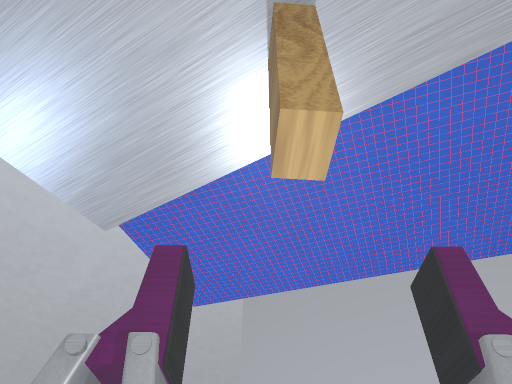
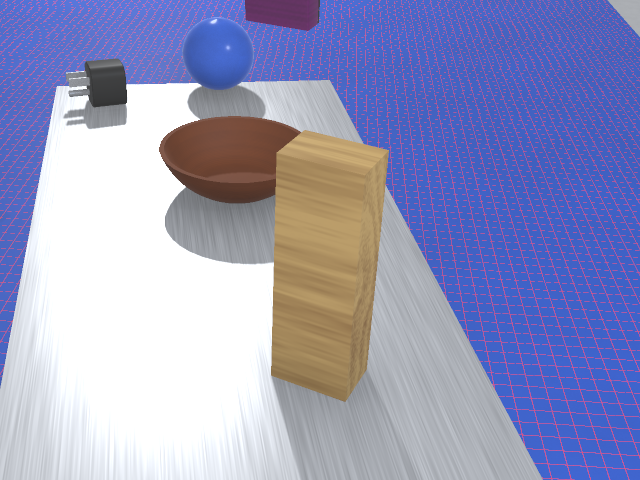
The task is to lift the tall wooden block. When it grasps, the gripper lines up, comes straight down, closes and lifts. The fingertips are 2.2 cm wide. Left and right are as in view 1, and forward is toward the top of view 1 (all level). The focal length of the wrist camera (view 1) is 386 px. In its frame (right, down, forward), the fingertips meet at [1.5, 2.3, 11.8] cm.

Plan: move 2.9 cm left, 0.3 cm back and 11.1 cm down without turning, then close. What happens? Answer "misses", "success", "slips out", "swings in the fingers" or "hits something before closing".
hits something before closing

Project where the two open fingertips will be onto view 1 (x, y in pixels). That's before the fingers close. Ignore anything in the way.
[162, 87] and [298, 87]

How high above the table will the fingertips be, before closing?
6.8 cm
